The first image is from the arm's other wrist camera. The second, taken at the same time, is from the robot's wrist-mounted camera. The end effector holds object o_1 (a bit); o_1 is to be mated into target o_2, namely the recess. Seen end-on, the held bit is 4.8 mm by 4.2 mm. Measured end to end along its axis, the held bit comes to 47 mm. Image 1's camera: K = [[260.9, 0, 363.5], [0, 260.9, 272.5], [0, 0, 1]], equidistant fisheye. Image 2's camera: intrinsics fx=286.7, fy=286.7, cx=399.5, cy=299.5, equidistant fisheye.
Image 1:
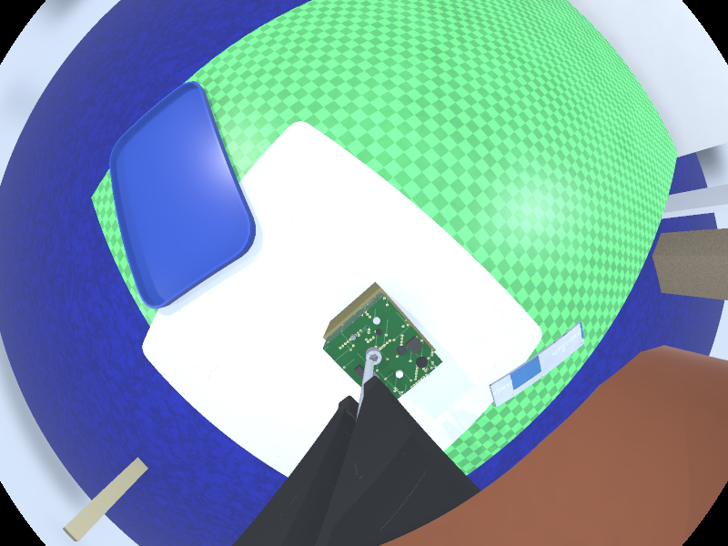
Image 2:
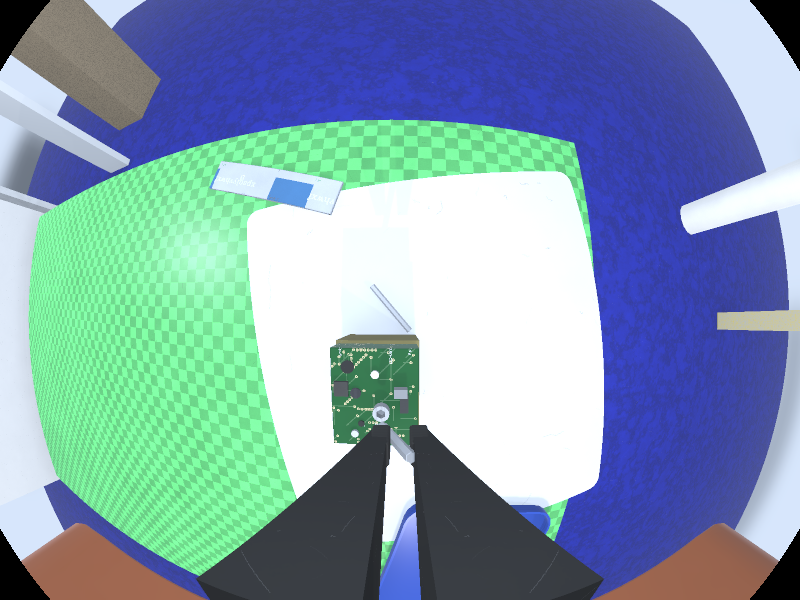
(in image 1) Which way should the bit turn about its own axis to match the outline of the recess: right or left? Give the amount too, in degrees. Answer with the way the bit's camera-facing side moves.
Hard to tell from this view: probably between 15.0° left and 13.0° right. I'd look again from closer, or from another side.
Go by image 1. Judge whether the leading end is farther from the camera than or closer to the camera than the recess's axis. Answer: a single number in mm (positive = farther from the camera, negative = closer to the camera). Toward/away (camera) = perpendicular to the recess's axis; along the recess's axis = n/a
-1.7
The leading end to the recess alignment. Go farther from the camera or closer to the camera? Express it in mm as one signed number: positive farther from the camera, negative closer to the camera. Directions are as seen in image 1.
1.7
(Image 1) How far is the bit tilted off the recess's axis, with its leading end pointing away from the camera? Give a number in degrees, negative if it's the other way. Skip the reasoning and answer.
-14.8
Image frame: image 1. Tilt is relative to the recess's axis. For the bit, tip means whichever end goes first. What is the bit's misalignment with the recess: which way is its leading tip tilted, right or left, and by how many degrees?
Right, 9.8 degrees
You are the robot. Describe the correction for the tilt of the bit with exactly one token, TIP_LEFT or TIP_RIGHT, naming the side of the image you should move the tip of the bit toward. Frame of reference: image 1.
TIP_LEFT
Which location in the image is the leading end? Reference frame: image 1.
(369, 362)
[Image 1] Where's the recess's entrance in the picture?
(373, 357)
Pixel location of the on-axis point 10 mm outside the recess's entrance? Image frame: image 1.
(375, 364)
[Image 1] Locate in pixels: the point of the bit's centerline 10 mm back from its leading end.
(368, 373)
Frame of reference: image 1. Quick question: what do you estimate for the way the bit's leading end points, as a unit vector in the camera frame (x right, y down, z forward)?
[0.10, -0.31, 0.95]
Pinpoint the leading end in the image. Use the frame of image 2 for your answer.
(382, 425)
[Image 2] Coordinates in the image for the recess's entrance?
(380, 414)
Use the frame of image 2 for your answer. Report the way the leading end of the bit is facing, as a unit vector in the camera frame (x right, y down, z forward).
[-0.28, 0.17, 0.95]
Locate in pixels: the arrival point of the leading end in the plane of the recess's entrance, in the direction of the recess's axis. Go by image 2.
(383, 419)
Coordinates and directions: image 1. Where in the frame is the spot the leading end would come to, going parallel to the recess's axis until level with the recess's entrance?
(368, 356)
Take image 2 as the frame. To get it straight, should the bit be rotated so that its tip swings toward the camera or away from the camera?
Toward the camera
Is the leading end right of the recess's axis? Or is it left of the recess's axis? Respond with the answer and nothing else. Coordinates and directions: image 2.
right
